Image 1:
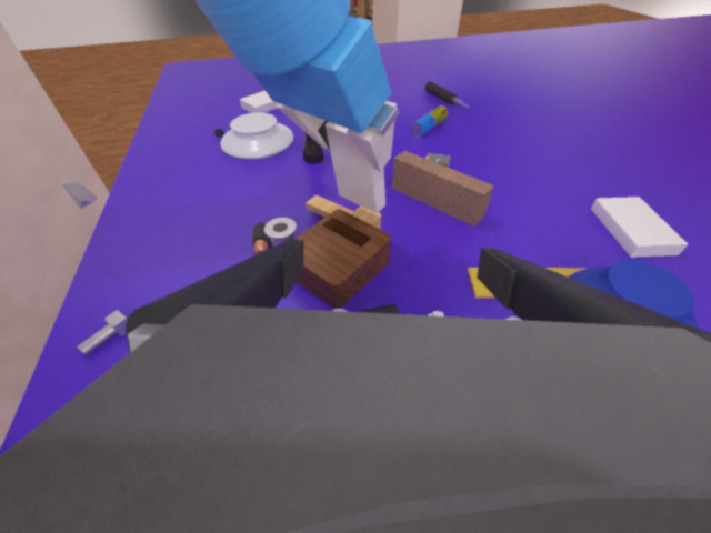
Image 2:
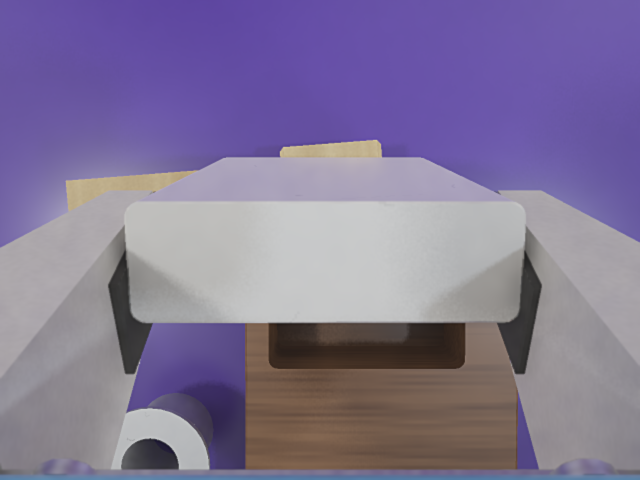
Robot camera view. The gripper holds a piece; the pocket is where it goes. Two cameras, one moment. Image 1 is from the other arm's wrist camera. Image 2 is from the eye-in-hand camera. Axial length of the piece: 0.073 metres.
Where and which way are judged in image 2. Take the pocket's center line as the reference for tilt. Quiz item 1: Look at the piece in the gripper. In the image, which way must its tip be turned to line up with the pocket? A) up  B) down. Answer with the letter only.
B

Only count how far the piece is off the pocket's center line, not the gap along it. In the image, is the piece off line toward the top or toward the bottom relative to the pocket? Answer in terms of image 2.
Toward the top

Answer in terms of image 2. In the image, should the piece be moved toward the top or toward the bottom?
Bottom

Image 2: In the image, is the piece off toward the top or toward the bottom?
Top

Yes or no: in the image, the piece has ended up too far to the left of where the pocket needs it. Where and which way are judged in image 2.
Yes

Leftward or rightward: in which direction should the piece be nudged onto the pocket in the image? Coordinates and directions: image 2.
Rightward

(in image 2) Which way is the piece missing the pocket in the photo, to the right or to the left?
It's missing it to the left.
